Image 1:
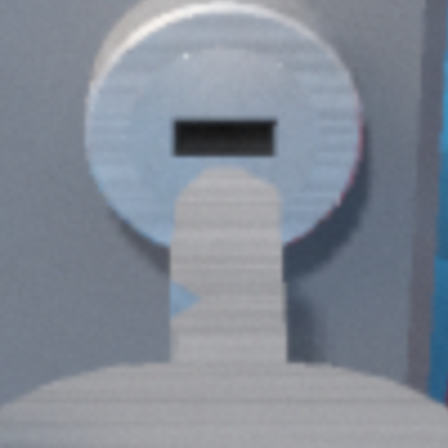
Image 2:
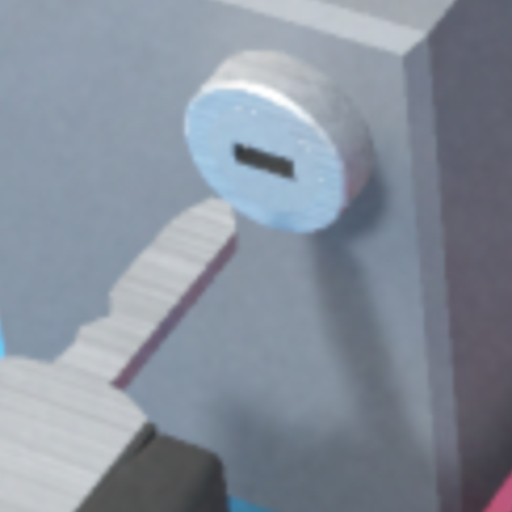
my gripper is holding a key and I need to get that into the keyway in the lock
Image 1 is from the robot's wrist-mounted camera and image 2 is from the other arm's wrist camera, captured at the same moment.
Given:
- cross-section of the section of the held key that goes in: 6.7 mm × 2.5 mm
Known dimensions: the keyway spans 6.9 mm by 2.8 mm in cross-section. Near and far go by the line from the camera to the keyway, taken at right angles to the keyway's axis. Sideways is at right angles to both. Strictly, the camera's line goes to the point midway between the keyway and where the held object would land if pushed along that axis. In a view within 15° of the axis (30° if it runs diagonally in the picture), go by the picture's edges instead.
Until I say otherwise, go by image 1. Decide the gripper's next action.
It's lined up and straight, so push it straight in.
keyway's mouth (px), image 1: (224, 137)
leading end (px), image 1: (224, 186)
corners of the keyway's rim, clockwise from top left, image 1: (171, 118), (276, 118), (276, 156), (172, 156)
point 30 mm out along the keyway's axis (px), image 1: (224, 363)
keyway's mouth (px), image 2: (263, 160)
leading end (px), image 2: (223, 210)
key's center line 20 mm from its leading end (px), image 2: (109, 347)
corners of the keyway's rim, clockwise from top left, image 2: (232, 140), (293, 159), (295, 181), (234, 161)
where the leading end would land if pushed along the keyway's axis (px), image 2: (263, 160)
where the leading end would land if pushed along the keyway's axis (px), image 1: (224, 137)
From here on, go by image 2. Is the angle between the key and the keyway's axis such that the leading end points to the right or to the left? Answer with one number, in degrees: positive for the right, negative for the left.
0
